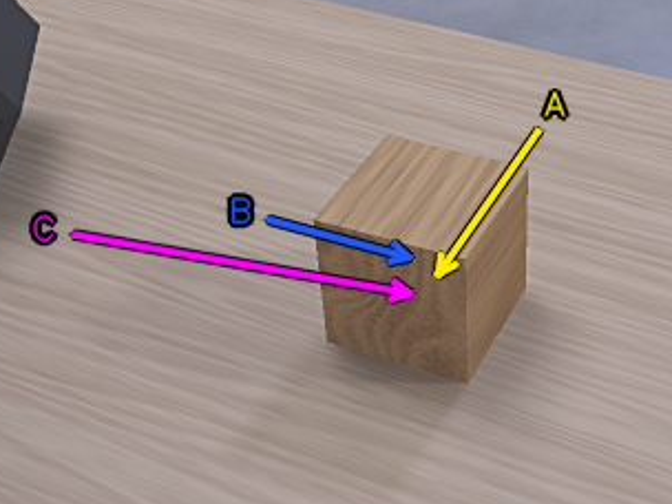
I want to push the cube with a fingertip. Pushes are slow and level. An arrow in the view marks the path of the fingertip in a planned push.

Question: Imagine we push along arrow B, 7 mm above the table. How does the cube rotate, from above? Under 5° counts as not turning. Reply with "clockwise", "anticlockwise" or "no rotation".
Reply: clockwise
